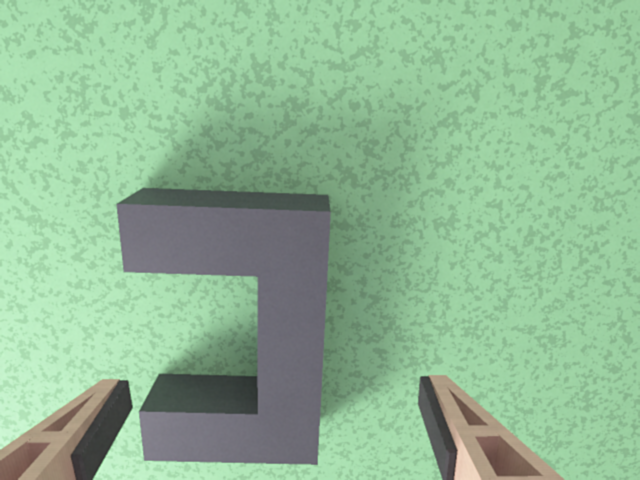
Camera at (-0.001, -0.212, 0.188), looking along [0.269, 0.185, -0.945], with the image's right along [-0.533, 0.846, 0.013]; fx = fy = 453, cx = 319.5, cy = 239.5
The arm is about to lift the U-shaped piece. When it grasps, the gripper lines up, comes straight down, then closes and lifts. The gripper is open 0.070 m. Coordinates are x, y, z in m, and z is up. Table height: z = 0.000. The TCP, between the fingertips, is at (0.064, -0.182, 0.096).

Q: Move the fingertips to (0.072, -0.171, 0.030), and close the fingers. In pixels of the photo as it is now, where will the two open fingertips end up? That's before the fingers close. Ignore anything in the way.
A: (214, 310) and (394, 308)

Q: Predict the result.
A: The fingers miss it, and close on air.

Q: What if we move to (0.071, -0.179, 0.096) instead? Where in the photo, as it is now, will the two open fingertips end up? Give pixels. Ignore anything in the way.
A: (129, 417) and (410, 413)
